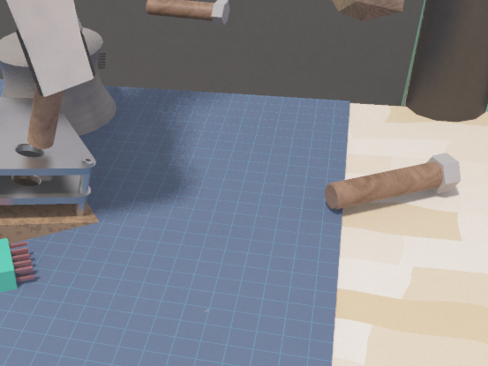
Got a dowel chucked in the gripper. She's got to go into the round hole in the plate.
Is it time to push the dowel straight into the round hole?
No. Tilt the dowel's rear end 2.1° left and 14.6° to the far side, pivoting on its leading end. Move the dowel 5 mm left and 3 mm to the near side. Then guide it straight in.
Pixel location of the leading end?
[40, 141]
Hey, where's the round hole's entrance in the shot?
[29, 150]
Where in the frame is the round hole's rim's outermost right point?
[43, 152]
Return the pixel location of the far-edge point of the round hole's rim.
[30, 144]
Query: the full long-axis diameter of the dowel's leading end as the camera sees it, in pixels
24 px
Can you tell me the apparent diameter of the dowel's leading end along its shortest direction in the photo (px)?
15 px
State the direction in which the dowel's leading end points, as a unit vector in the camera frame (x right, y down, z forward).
[-0.19, 0.63, 0.75]
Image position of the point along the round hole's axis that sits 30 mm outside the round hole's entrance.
[36, 92]
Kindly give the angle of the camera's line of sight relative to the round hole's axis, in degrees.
65.4°
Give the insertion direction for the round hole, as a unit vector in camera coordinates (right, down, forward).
[-0.16, 0.81, 0.57]
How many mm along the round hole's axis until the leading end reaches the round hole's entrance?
4 mm
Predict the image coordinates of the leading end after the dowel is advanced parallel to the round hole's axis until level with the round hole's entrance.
[39, 148]
